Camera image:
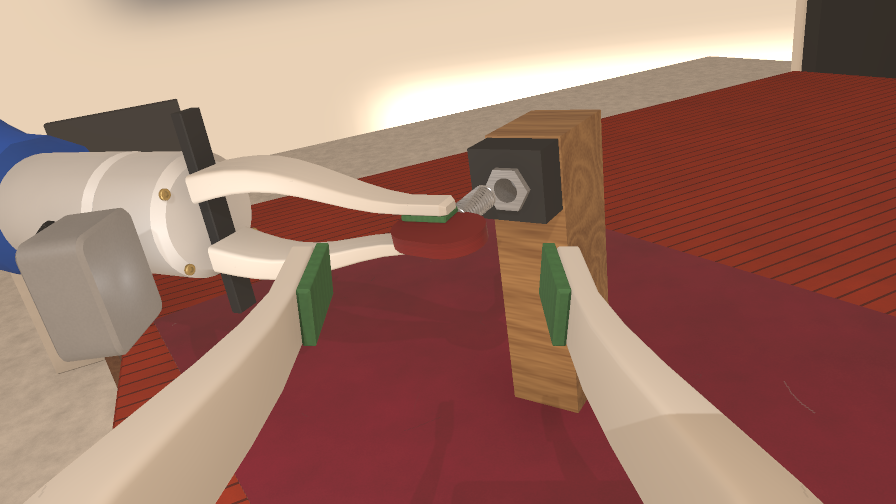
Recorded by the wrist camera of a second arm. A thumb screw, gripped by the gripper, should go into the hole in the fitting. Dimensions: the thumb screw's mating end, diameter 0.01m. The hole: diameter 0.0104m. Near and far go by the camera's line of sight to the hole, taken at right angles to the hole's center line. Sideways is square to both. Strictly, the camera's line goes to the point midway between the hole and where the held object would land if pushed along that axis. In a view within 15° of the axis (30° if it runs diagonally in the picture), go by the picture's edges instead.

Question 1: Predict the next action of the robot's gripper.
Swing the thumb screw's rear end 3° up in the image and 3° closer to the camera, pivoting on its leading end. Move the thumb screw 3 mm down in the image and 2 mm closer to the camera. Then push it straight in.
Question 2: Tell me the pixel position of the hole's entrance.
(505, 190)
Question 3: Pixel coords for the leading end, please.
(485, 196)
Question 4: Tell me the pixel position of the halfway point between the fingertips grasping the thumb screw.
(453, 226)
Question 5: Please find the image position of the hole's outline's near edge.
(514, 184)
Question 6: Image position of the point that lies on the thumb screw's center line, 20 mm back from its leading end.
(457, 218)
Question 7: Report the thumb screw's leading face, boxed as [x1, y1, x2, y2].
[474, 184, 495, 207]
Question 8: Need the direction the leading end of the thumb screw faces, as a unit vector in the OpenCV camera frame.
[0.54, -0.46, 0.70]
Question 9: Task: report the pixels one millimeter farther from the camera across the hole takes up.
2.1
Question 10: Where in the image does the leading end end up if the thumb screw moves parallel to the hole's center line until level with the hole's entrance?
(498, 187)
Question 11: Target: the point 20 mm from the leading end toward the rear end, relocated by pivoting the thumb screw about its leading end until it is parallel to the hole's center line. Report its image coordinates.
(458, 214)
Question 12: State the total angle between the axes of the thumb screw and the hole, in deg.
4
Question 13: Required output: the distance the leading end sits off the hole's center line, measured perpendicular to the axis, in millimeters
3
